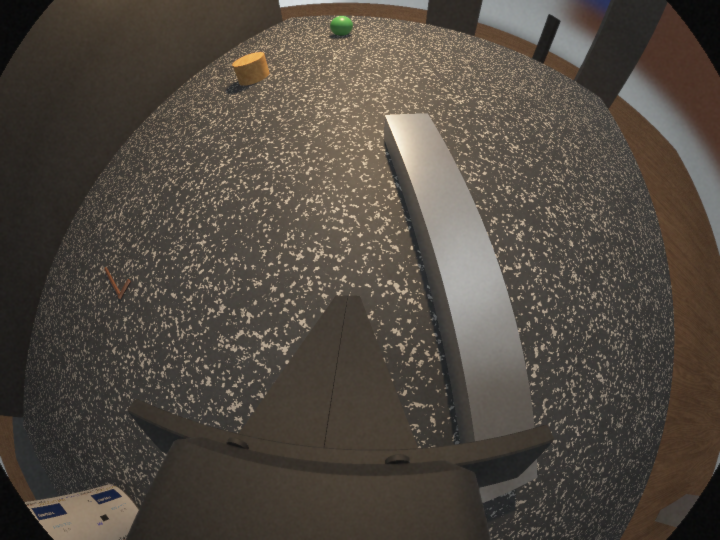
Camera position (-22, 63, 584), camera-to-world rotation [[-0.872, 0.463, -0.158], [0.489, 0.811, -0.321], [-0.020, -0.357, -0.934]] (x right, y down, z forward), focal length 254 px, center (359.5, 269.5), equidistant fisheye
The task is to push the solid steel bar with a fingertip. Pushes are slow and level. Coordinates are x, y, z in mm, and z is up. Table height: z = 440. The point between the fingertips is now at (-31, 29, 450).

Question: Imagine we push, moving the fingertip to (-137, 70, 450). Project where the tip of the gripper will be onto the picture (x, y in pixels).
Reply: (524, 270)

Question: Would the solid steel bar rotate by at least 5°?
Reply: Yes.

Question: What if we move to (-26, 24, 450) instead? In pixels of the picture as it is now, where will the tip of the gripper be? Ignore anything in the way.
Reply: (336, 296)

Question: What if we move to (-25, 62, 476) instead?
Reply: (369, 357)
